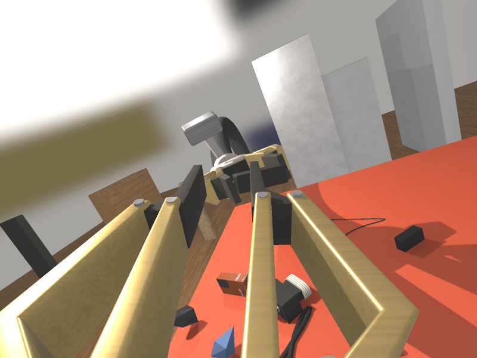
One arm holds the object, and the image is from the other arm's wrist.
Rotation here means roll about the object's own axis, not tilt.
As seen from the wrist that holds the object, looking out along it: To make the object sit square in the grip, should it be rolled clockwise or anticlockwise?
Clockwise
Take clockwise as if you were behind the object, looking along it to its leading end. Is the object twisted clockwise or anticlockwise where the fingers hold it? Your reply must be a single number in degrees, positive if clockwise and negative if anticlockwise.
-12
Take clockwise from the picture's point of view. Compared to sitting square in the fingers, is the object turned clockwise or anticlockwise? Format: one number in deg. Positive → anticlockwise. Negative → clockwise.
-12
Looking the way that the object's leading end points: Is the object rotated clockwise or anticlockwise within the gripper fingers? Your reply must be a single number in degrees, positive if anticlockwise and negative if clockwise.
12
